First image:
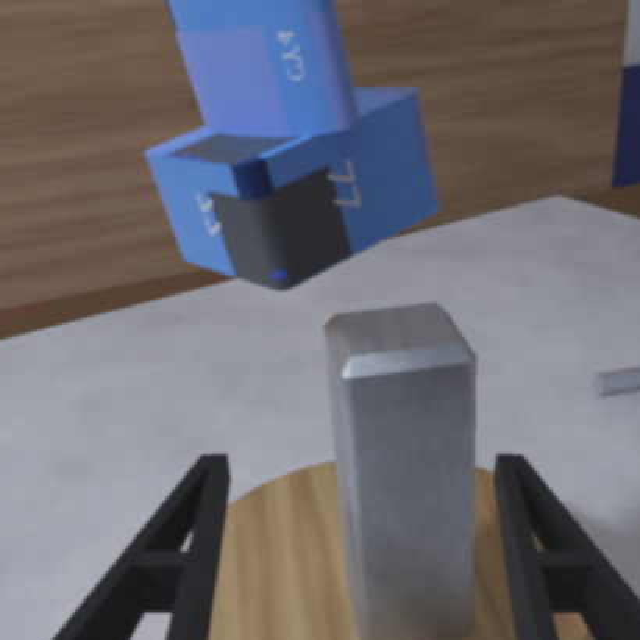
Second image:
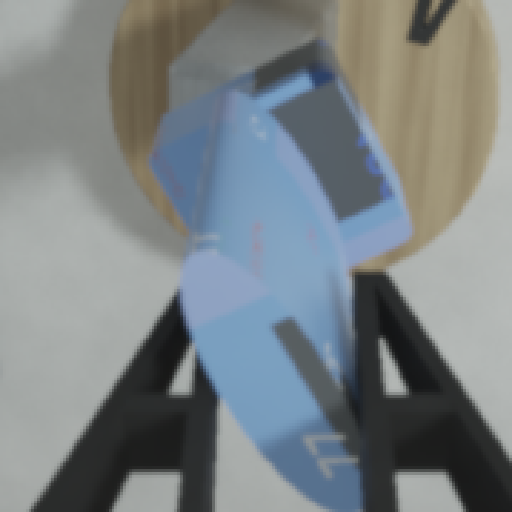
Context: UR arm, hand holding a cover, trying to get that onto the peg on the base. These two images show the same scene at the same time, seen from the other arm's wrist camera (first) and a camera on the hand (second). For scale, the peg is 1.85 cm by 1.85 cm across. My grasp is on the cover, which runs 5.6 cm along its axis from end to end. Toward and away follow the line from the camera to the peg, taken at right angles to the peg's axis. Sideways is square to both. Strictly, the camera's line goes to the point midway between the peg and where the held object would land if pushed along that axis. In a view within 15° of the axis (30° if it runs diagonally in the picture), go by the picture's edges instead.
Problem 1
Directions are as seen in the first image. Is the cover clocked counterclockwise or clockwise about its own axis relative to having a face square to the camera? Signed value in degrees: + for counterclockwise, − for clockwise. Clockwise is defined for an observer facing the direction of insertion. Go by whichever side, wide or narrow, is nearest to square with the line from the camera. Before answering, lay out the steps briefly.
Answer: Across its leading end, its midline runs from (226, 276) to (381, 199)
Square to the camera, that would run from (213, 262) to (402, 209)
So it's rolled about 30° counterclockwise
=> 30
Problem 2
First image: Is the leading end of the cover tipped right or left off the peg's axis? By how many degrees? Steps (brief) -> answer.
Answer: Leading end at (308, 235)
20 mm back along its center line: (260, 65)
If it were straight, that would be at (291, 59)
The difference has a component of 31.3 px left
At about 9.0 px/mm, that's 31.3 / 9.0 = 3.5 mm
Its tail end leans asin(3.5 / 20) = 10° that way, so its leading end points right
=> 10 degrees right
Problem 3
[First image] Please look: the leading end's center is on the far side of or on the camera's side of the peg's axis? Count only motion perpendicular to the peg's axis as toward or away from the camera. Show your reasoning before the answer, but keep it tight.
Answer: The first image: leading end at (308, 235), peg at (395, 327)
The second image: leading end at (282, 155), peg at (226, 130)
Let g be the gap along the axis, d the offset away from the first image's camera, and s the offset to the right in the first image
s ≈ -10.6 mm
In the first image it looks 11.7 mm out along the axis: 0.91 g + 0.41 d + 0.02 s = 11.7
In the second image it looks -1.4 mm out along the axis: 0.4 g + 0.84 d + 0.38 s = -1.4
Solving: g = 14.9 mm, d = -4.0 mm
=> Camera's side
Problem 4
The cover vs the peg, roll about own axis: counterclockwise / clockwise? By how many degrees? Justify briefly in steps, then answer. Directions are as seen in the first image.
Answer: Across its leading end, its midline runs from (226, 276) to (381, 199)
Matched to the peg, that would run from (213, 263) to (402, 208)
So it's rolled about 29° counterclockwise
=> 29 degrees counterclockwise
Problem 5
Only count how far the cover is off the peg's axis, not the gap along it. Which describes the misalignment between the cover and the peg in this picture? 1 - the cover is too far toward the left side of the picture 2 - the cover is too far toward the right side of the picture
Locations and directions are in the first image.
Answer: 1
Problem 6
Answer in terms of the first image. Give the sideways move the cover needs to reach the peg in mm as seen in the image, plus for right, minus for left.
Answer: +10.6 mm
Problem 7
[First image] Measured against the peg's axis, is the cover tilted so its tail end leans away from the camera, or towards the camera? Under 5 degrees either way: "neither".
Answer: neither
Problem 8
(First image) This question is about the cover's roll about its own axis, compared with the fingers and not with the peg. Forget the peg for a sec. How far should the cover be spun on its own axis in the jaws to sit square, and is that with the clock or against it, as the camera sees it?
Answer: 27 degrees with the clock
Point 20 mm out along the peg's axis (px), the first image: (389, 179)
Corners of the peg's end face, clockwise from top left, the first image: (334, 313), (436, 301), (462, 343), (350, 357)
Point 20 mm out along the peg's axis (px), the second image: (192, 180)
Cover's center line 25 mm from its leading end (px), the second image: (281, 236)
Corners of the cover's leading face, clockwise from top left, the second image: (156, 117), (324, 32), (405, 192), (245, 266)
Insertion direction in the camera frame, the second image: [0.18, -0.44, 0.88]
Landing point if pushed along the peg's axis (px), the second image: (301, 119)
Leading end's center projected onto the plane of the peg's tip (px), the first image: (318, 345)
